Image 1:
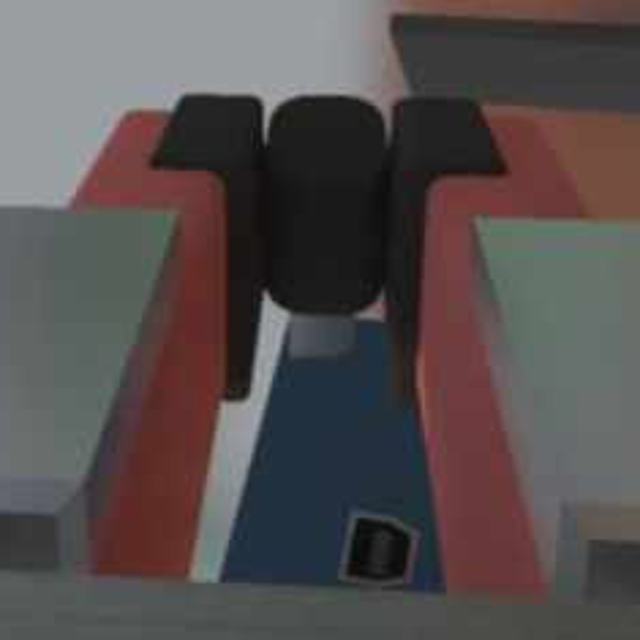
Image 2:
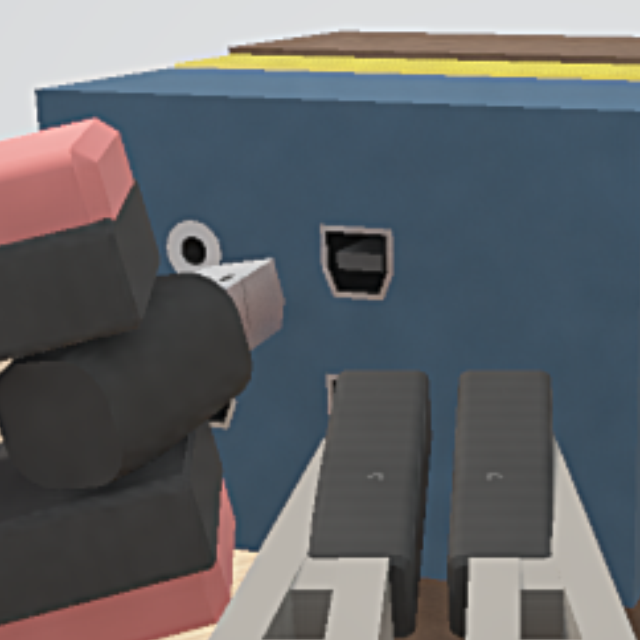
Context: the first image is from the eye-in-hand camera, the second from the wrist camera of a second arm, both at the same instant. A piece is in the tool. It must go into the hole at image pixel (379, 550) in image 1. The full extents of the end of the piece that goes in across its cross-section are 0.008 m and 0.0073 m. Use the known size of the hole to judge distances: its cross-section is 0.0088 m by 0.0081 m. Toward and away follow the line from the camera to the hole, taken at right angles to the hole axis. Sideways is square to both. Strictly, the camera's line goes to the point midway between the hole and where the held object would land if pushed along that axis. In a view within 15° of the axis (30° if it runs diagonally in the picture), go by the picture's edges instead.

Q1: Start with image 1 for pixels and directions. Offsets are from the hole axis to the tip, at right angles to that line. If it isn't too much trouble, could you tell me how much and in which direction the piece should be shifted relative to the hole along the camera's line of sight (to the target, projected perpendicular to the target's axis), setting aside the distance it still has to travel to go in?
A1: 8.7 mm toward the camera
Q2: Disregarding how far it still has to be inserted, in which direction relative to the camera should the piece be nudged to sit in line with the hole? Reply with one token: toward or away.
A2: toward
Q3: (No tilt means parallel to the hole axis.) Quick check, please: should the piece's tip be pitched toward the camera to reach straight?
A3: Yes
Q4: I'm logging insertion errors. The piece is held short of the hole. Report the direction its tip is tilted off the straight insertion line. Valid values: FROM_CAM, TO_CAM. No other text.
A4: FROM_CAM
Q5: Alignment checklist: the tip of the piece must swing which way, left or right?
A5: right
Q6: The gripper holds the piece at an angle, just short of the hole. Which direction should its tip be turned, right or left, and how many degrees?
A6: Right, 6 degrees
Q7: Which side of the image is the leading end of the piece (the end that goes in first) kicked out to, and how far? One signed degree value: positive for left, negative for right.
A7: 6°
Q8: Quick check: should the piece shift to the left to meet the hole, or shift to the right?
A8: It should shift to the right.
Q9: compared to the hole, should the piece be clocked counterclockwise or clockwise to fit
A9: clockwise
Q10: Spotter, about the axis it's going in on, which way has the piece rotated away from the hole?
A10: Counterclockwise
